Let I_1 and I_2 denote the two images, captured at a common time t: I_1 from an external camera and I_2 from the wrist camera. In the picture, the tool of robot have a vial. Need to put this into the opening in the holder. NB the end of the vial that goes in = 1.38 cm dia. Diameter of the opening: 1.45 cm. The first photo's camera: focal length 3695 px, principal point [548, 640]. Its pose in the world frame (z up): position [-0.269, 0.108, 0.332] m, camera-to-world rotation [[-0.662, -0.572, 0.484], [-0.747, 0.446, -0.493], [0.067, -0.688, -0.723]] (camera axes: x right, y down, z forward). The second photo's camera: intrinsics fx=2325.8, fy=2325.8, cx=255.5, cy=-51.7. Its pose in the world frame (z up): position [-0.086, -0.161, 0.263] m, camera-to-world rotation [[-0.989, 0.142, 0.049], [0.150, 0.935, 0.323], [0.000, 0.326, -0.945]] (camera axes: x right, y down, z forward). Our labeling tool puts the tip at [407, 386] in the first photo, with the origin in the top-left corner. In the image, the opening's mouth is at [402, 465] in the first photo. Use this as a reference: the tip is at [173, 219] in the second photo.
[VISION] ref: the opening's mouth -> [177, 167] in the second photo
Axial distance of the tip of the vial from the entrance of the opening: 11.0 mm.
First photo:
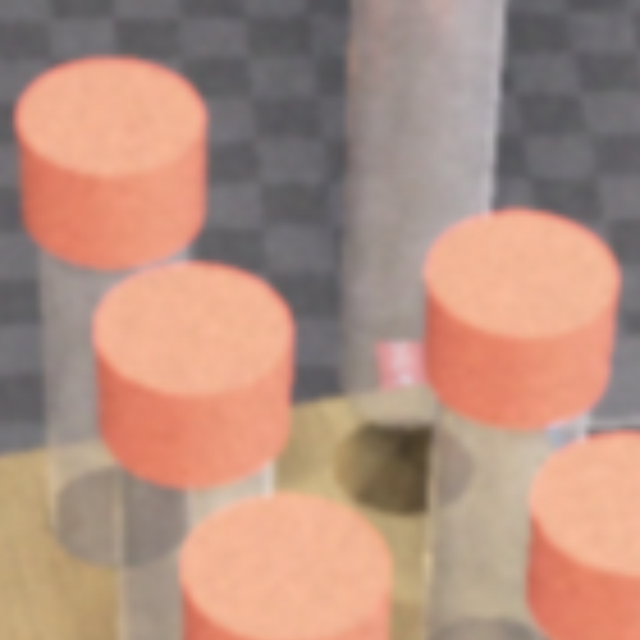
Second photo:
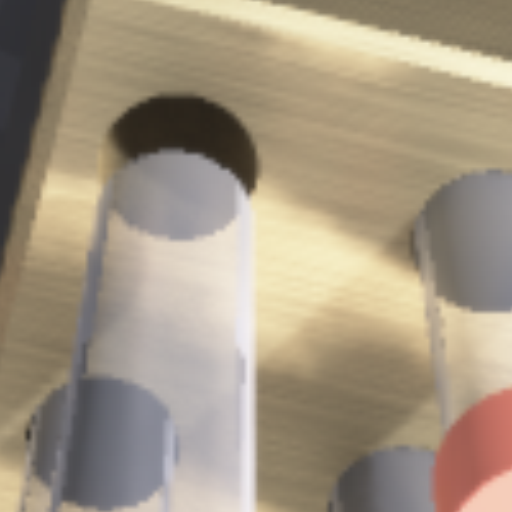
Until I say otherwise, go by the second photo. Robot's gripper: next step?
It's lined up and straight, so slide it straight in.
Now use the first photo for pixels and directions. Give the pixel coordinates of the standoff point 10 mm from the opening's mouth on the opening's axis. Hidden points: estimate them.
[406, 394]
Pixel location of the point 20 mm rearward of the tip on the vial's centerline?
[415, 233]
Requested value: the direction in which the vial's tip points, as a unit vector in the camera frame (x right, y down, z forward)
[-0.07, 0.69, 0.72]
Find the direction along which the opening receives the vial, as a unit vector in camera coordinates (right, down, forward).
[-0.07, 0.69, 0.72]
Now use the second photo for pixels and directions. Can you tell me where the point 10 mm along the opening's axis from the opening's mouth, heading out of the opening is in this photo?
[174, 216]
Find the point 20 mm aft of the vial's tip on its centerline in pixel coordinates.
[165, 332]
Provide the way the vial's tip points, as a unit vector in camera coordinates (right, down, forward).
[0.00, -0.33, 0.95]
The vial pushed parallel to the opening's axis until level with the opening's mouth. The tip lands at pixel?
[177, 166]
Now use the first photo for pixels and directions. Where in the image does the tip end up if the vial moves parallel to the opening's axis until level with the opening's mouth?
[403, 465]
